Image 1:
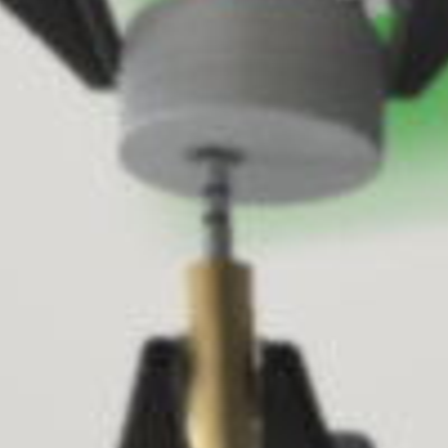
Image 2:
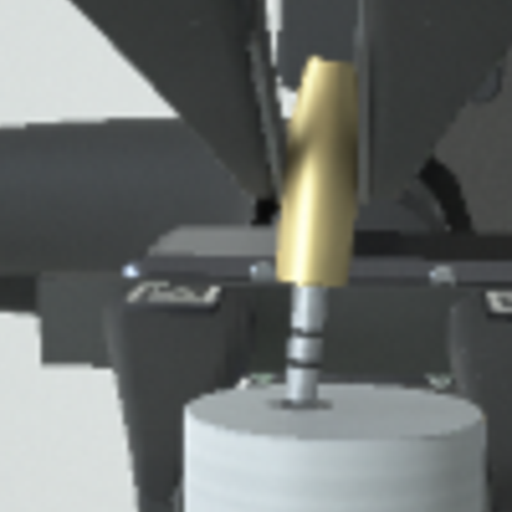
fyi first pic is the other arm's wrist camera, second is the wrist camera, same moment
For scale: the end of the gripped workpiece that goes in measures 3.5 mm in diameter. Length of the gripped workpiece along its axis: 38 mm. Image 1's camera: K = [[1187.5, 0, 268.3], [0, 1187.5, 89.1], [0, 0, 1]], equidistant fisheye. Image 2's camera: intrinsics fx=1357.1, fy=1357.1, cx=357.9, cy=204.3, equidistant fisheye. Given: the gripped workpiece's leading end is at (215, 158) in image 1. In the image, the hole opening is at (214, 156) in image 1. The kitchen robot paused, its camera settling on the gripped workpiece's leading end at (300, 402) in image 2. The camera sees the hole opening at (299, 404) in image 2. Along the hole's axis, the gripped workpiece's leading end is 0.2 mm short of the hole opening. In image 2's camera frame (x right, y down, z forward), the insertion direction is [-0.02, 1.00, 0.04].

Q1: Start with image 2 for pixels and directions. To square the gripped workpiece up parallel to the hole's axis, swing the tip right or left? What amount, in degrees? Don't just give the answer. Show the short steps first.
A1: Tip at (300, 402)
30 mm back along its center line: (325, 138)
If it were straight, that would be at (304, 137)
The difference has a component of 20.2 px right
At about 8.97 px/mm, that's 20.2 / 8.97 = 2.3 mm
Its tail end leans asin(2.3 / 30) = 4° that way, so its tip points left
=> Right, 4°
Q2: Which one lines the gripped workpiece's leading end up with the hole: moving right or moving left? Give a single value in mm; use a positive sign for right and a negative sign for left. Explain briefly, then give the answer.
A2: Tip at (300, 402), hole at (299, 404)
Gap along the axis ≈ 0.2 mm
Pushed straight in, it lands at (300, 404)
Its miss has a component of 1.4 px right
Scale that way ≈ 8.83 px/mm
Offset = 1.4 / 8.83 = 0.2 mm
=> -0.2
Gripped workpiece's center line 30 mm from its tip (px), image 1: (221, 401)
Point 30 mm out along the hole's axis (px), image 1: (200, 398)
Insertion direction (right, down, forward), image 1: [0.04, -0.91, 0.41]
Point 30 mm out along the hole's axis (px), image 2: (303, 139)
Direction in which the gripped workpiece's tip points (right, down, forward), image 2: [-0.10, 0.99, 0.05]
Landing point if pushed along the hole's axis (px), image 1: (215, 156)
